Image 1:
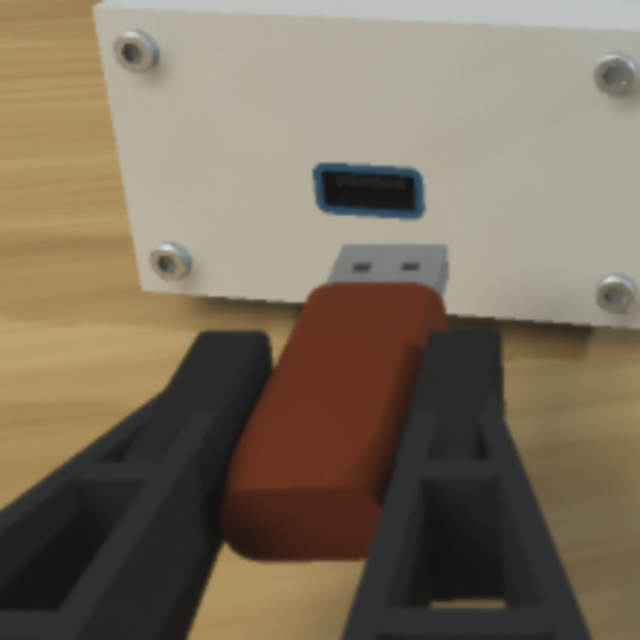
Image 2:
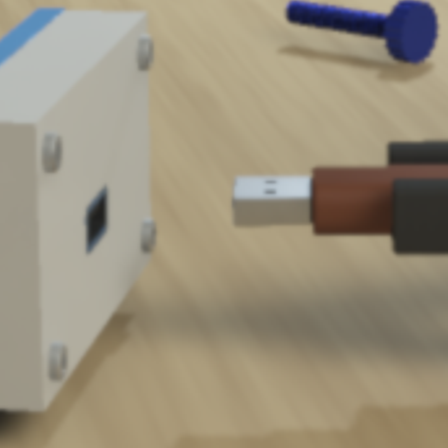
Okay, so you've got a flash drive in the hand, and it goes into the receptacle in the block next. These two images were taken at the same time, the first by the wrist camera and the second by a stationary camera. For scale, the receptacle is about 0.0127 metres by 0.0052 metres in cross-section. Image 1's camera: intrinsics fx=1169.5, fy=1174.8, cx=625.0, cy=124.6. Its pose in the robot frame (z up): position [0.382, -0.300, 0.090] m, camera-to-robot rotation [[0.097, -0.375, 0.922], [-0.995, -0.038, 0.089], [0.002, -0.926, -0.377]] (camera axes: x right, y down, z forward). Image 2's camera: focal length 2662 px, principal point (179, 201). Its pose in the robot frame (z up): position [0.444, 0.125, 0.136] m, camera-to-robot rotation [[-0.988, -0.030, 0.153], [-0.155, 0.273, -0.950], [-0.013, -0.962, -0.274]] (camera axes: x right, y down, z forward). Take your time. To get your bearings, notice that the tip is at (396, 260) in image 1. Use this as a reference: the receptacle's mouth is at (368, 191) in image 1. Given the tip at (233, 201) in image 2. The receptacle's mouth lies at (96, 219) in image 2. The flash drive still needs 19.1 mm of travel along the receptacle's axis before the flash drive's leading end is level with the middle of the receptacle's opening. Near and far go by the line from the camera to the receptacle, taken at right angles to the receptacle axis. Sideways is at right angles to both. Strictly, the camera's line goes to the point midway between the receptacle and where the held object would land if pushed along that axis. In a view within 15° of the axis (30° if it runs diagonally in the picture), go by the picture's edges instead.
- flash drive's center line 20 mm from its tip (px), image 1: (362, 356)
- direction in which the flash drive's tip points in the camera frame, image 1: [-0.01, -0.37, 0.93]
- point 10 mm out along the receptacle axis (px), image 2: (161, 222)
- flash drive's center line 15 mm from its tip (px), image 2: (331, 200)
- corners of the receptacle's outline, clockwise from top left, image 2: (105, 191), (106, 224), (87, 248), (86, 214)
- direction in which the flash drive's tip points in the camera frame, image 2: [-1.00, 0.01, 0.05]
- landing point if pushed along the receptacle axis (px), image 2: (111, 196)
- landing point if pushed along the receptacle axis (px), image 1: (442, 190)
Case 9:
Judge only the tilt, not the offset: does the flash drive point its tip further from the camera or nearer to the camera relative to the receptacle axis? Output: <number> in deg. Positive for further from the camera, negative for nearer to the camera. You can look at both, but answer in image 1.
5
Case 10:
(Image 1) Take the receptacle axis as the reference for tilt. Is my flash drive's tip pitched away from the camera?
Yes.
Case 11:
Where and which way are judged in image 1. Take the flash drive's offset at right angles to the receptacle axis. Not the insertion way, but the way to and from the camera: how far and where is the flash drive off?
6.6 mm too close to the camera
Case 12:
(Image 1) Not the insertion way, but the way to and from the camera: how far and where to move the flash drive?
6.6 mm farther from the camera
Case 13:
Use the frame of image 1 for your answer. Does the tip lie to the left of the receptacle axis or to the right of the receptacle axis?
right
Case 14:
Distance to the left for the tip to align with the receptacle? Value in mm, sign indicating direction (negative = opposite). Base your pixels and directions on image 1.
7.7
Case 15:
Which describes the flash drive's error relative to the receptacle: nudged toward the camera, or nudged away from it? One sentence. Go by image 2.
It's nudged away from the camera.
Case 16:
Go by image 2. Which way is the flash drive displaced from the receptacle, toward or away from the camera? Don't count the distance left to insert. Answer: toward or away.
away
